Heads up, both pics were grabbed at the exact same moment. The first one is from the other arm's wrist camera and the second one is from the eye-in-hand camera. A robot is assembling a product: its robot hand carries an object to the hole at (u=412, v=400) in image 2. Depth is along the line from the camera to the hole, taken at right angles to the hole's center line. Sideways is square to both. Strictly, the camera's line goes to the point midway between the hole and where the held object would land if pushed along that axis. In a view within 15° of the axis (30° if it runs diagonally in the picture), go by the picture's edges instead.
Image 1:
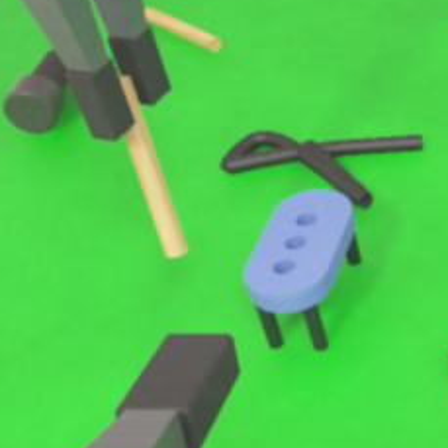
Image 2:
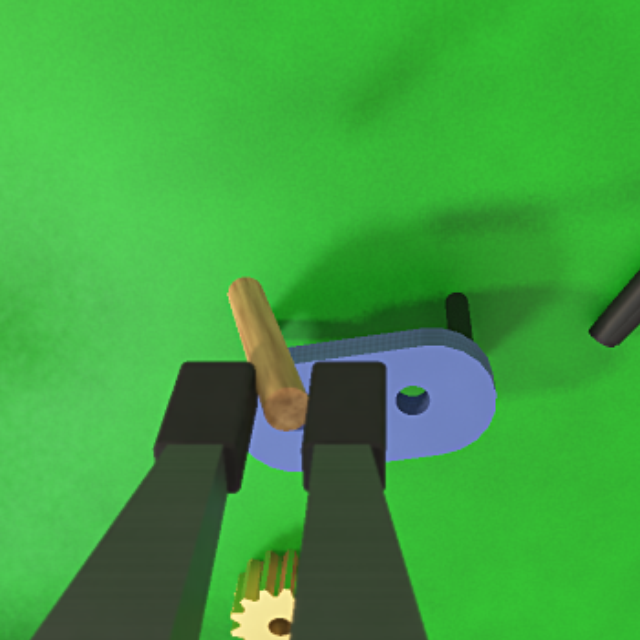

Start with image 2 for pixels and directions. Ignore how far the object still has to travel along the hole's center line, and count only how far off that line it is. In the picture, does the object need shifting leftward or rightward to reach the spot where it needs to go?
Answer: It needs shifting rightward.
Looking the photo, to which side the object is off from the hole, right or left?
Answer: Left
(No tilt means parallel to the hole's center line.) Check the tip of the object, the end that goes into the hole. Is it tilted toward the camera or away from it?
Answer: Away from it
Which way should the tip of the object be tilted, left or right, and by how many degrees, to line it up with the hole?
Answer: Right, 12.4 degrees
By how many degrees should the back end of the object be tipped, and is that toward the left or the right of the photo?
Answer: 12.4°, toward the left.
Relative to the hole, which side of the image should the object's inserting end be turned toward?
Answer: Right
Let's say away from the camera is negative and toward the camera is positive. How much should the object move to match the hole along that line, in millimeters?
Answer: -23 mm
